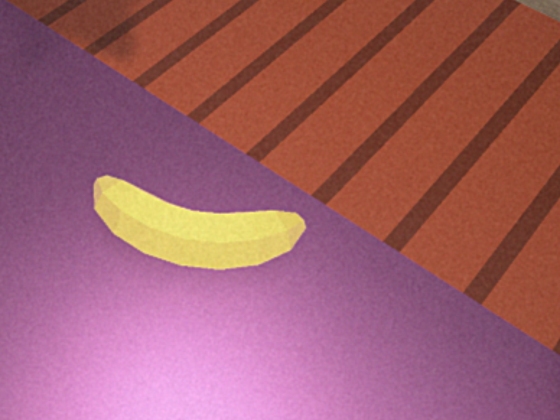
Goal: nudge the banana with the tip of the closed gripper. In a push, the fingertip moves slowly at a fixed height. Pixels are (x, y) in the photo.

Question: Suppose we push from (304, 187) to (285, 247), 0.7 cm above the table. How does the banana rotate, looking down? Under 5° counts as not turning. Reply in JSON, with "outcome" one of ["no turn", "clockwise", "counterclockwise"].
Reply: {"outcome": "clockwise"}
